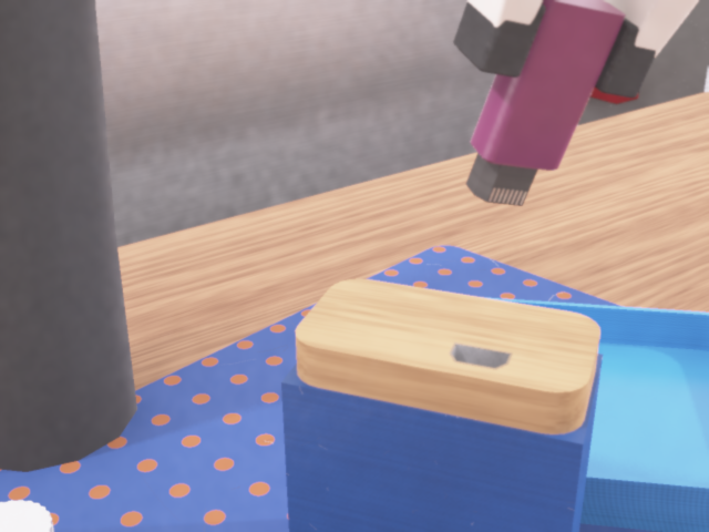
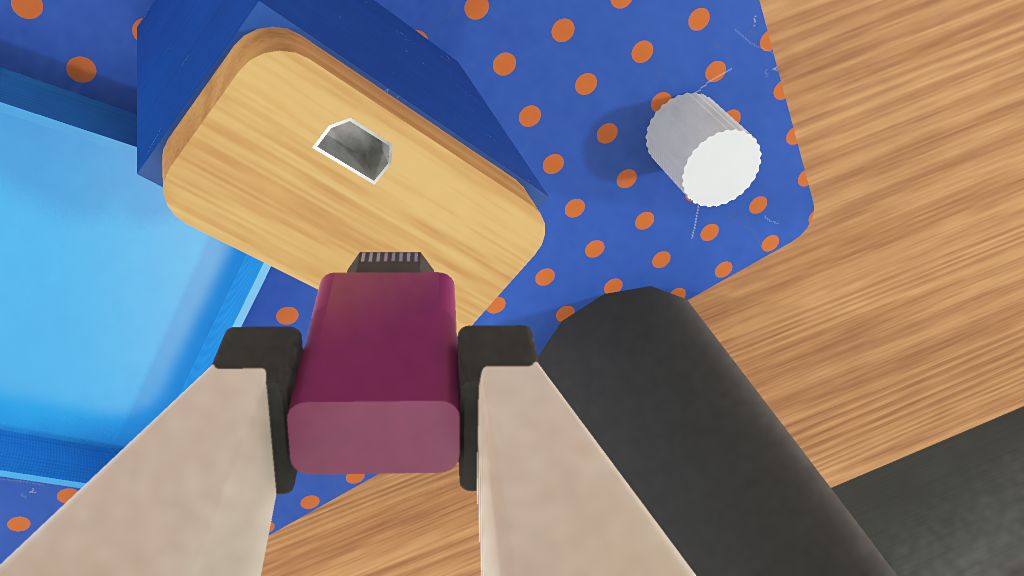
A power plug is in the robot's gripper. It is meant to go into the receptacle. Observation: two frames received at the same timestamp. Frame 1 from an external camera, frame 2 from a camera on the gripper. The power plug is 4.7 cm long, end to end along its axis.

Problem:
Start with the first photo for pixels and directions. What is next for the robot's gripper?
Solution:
Tilt the power plug's back end 16.9° left and 2.7° away from the camera, pivoting on its tip. Turn it 38.3° clockwise, as seen from its back end. Move the power plug 0.0018 m left and 0.0016 m towards the camera. Then guide it straight in.
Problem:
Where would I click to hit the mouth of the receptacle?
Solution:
x=479, y=356
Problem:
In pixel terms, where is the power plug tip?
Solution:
x=497, y=196
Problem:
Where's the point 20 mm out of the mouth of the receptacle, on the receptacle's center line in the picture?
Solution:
x=483, y=287
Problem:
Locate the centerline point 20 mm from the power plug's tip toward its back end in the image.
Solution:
x=529, y=119
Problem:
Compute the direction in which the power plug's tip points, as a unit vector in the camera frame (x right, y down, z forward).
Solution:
[-0.27, 0.82, 0.50]
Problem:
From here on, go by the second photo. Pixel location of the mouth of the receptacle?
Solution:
x=357, y=148
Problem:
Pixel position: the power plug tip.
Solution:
x=390, y=273
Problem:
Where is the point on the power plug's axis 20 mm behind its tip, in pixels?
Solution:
x=385, y=330
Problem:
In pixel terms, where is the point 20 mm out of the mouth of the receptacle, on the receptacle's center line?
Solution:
x=377, y=198
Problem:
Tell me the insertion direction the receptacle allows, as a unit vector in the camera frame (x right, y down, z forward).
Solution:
[-0.29, -0.57, 0.77]
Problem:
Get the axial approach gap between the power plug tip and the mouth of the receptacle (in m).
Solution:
0.0433
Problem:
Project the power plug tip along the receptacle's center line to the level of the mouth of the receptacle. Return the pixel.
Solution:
x=346, y=152
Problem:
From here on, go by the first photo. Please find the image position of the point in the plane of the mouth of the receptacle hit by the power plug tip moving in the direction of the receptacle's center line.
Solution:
x=486, y=354
